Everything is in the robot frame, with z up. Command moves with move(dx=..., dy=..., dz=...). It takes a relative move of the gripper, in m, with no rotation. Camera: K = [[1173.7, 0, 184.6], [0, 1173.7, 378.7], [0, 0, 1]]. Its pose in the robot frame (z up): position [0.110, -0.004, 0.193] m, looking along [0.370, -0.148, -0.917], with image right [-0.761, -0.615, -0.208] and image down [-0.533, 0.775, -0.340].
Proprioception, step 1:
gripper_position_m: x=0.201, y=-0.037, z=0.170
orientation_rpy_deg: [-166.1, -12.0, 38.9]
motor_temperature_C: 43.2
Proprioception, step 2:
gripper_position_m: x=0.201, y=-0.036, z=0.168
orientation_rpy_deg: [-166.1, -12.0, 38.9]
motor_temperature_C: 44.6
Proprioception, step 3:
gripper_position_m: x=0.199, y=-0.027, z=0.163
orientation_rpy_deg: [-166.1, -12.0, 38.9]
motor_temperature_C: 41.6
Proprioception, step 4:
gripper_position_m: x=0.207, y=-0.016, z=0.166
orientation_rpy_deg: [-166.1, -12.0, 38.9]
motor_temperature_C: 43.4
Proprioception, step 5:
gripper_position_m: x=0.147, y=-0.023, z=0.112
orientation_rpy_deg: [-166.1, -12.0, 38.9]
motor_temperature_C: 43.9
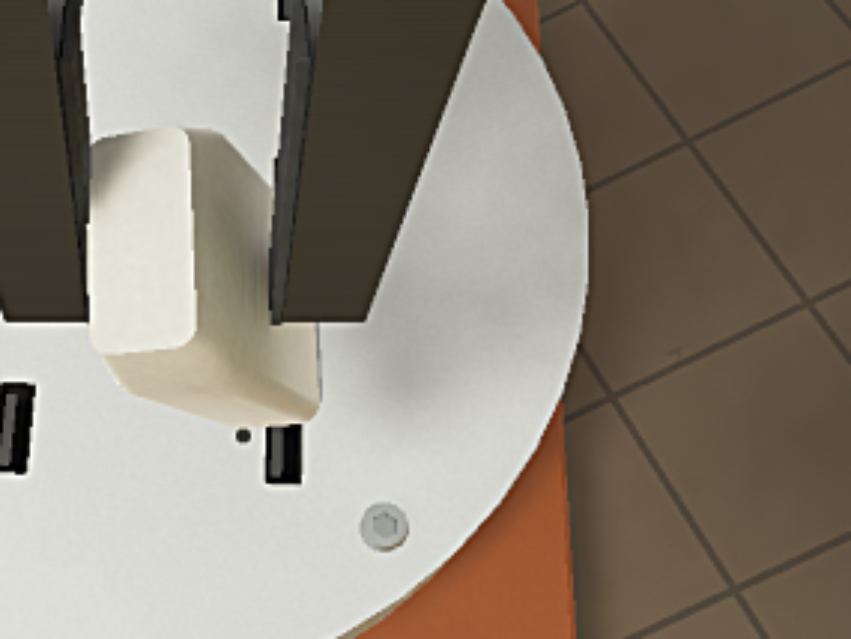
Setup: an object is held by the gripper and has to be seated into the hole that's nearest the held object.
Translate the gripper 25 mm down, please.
move(dx=0.000, dy=0.000, dz=-0.025)
